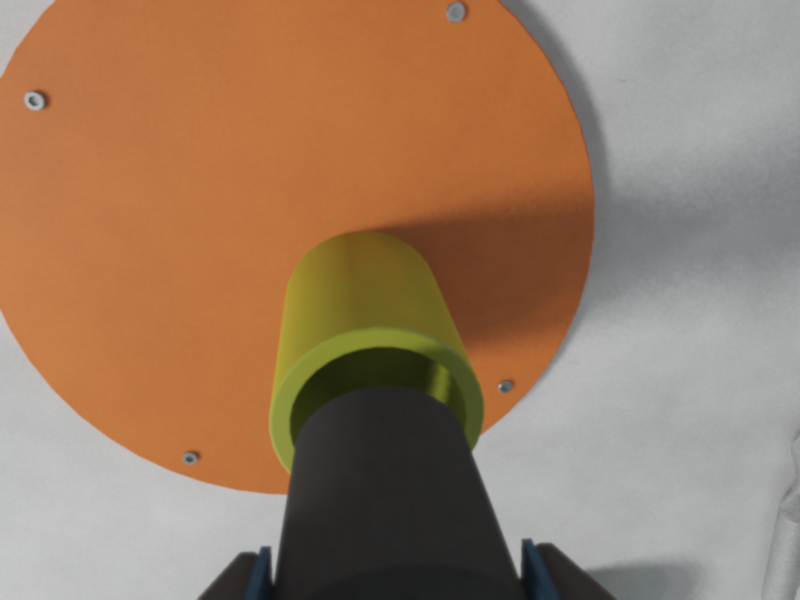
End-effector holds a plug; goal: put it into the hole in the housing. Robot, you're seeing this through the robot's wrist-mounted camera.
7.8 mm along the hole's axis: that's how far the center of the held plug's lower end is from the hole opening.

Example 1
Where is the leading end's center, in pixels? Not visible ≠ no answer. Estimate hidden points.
(381, 454)
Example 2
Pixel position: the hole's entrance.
(379, 424)
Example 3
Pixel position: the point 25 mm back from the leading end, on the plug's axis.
(395, 587)
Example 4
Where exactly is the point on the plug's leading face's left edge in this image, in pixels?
(295, 466)
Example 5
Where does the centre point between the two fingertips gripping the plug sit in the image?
(397, 593)
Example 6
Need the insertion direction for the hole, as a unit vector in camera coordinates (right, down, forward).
[-0.11, -0.42, 0.90]
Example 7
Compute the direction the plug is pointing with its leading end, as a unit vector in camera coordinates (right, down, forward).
[-0.10, -0.49, 0.86]
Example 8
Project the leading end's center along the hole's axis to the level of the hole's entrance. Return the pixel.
(377, 426)
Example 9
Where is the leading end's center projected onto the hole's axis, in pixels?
(383, 452)
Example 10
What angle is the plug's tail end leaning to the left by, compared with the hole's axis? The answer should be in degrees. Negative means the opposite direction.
1.1
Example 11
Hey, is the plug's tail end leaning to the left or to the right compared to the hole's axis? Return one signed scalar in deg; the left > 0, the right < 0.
1.1
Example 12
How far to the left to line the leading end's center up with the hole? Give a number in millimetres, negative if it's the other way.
0
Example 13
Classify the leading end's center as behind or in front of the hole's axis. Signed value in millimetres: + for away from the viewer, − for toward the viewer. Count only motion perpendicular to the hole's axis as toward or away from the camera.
1
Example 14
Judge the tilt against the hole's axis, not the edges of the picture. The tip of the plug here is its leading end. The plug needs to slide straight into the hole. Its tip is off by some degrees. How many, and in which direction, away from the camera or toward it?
4.7 degrees, toward the camera.
